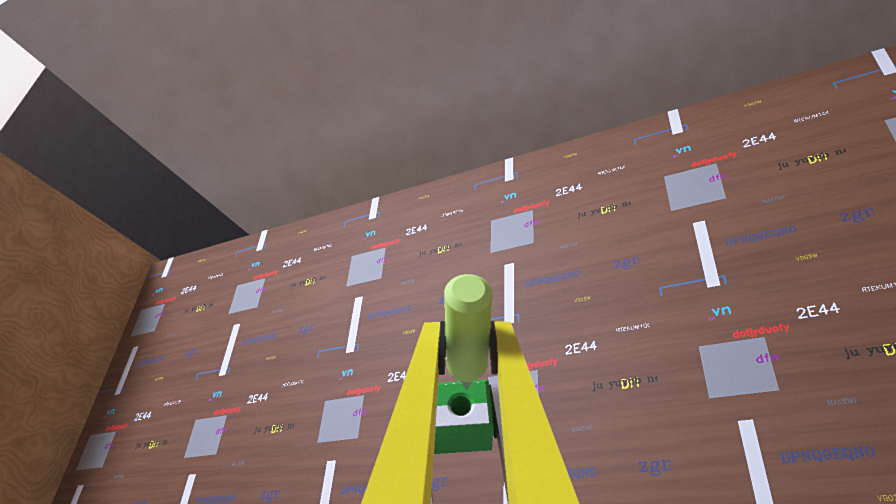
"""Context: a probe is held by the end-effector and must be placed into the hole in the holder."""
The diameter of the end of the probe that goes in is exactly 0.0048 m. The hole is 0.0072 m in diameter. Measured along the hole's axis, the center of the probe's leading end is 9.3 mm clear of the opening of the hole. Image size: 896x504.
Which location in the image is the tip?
(466, 389)
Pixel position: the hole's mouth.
(460, 404)
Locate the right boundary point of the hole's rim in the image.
(471, 404)
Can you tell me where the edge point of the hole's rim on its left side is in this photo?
(450, 404)
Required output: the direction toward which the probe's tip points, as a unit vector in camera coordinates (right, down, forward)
[0.01, 0.65, 0.76]
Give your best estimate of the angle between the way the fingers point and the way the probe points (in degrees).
60
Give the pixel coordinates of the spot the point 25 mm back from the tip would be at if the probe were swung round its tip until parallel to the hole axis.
(466, 350)
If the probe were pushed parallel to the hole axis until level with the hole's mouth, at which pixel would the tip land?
(466, 401)
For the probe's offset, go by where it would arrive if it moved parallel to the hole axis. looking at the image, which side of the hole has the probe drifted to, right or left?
right
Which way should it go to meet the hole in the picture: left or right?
Left
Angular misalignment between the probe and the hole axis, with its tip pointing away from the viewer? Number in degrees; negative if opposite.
-1
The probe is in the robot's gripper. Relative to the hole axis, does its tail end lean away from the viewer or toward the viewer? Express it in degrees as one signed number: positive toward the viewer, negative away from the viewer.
-1
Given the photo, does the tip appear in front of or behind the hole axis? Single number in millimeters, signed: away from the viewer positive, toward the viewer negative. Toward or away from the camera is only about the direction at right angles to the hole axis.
+1.0
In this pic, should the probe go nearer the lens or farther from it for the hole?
Nearer
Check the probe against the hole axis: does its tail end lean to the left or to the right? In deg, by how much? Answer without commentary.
0°
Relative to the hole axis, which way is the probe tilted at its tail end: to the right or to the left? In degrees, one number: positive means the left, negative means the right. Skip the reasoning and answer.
0
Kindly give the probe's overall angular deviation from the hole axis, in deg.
1
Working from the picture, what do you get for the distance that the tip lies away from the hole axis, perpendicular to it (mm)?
2.3
